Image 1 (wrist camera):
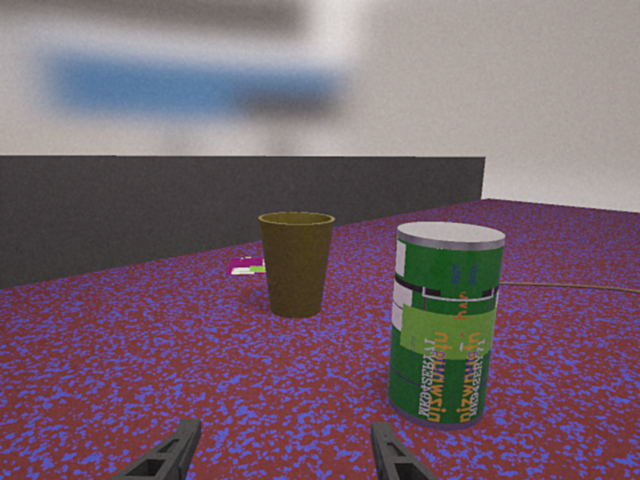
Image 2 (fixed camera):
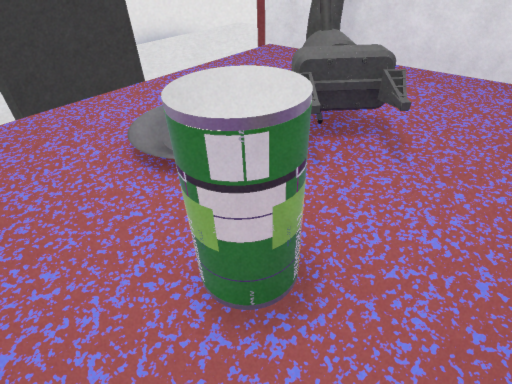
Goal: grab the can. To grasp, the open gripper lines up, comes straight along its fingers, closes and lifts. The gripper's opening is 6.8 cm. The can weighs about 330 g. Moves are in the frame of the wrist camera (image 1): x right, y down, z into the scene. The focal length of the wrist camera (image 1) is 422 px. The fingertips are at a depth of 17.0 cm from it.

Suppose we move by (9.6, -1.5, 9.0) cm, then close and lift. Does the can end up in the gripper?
No.

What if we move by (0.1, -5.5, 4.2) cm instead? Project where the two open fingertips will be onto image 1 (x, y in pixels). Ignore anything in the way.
(227, 281) and (362, 283)

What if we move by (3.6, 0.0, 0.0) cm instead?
(290, 427) and (459, 430)

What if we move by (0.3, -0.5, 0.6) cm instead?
(211, 409) and (374, 412)

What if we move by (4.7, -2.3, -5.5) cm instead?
(316, 434) and (564, 438)

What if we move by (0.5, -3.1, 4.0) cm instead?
(235, 329) and (371, 332)

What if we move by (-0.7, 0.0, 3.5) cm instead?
(206, 395) and (346, 397)

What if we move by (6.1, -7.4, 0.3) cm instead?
(353, 242) and (518, 246)
